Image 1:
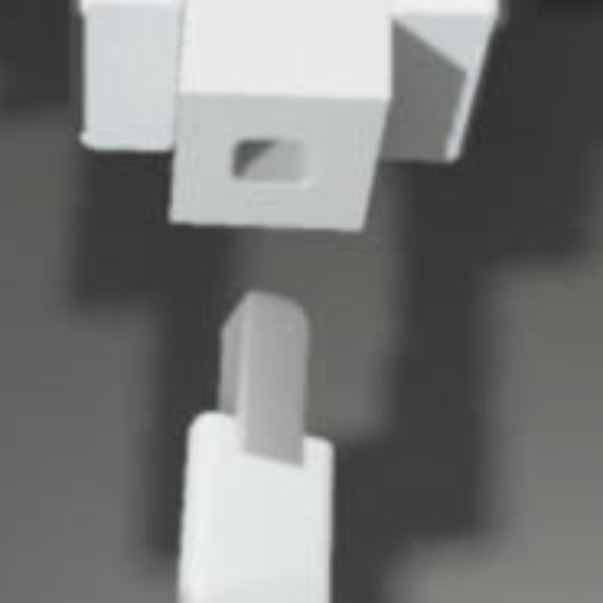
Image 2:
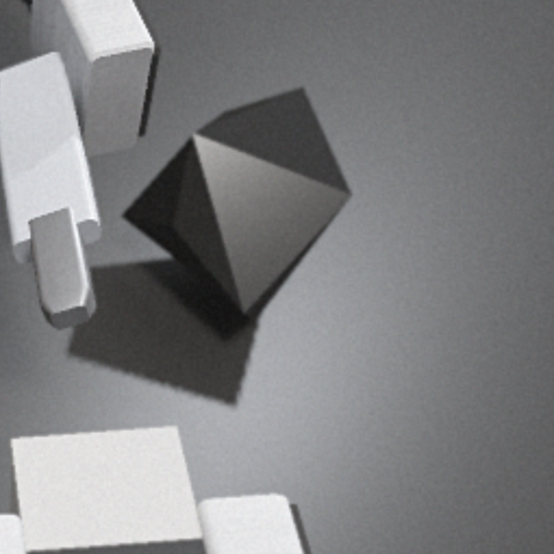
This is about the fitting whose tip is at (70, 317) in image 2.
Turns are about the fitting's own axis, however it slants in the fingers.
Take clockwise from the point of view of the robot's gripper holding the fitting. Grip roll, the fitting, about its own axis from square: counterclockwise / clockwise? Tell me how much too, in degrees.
clockwise, 17.4°
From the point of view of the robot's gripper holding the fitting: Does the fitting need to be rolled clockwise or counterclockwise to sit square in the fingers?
counterclockwise
